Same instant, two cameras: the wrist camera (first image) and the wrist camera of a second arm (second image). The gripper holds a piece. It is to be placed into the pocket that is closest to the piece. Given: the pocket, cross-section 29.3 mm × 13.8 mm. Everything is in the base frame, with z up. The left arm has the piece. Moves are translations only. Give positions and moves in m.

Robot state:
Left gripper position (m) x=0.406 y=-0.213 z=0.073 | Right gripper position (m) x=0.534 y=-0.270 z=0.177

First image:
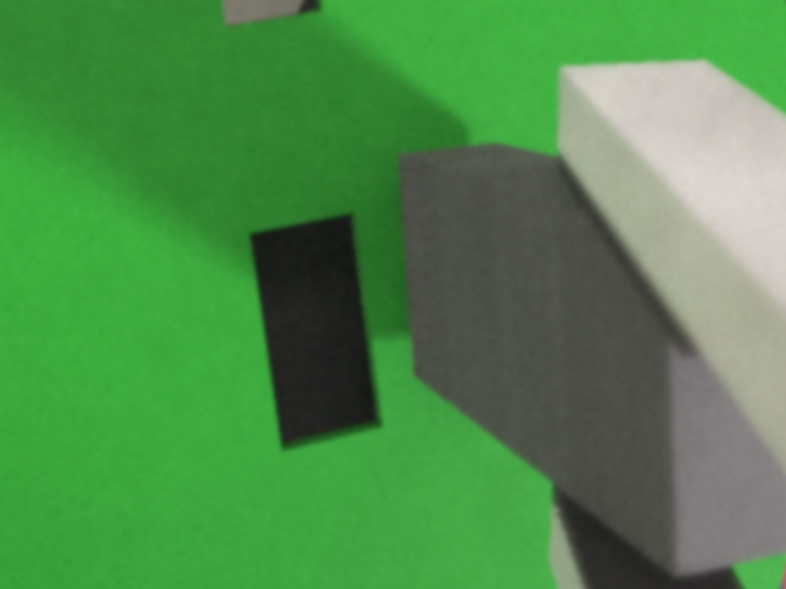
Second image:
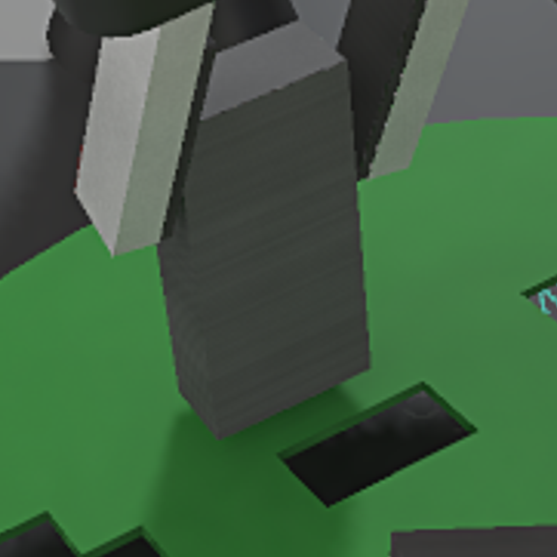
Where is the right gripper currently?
x=0.534 y=-0.270 z=0.177

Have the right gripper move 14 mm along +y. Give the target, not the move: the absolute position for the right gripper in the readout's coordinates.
x=0.534 y=-0.256 z=0.177
